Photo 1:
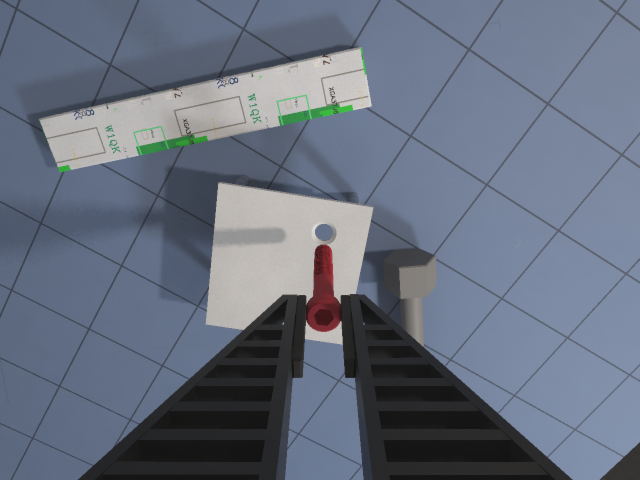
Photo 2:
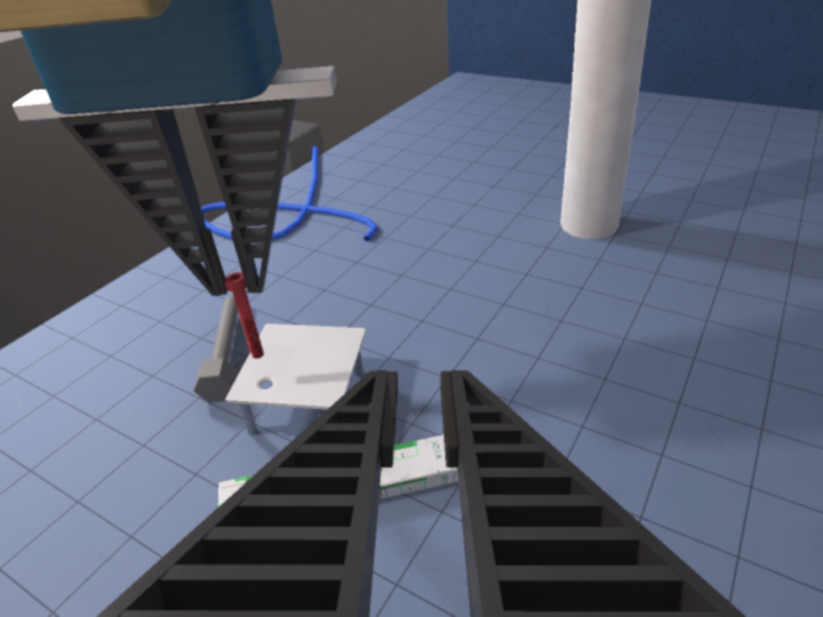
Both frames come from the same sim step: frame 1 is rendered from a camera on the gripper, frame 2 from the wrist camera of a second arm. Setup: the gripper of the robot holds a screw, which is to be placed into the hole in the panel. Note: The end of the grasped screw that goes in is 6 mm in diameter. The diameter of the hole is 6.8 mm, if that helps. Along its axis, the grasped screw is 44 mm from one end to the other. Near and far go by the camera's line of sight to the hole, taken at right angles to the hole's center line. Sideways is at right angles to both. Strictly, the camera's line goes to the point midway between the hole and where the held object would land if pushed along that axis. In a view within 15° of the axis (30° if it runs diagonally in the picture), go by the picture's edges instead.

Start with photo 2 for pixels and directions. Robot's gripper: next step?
It's lined up and straight, so slide it straight in.
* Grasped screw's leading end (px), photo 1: (323, 252)
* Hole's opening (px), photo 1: (323, 233)
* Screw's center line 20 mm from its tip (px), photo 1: (323, 277)
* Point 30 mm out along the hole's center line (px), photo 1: (322, 266)
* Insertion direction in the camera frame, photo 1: [0.02, -0.36, 0.93]
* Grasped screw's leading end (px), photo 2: (258, 355)
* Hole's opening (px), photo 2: (266, 383)
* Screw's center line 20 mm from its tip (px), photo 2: (248, 321)
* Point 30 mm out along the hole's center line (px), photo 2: (252, 335)
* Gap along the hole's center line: 18.1 mm
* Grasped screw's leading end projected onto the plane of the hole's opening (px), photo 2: (266, 383)
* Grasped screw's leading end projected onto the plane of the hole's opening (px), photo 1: (323, 233)
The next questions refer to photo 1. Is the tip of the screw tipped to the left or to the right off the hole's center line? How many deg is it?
1° left
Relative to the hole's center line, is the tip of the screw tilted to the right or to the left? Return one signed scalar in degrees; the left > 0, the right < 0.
1
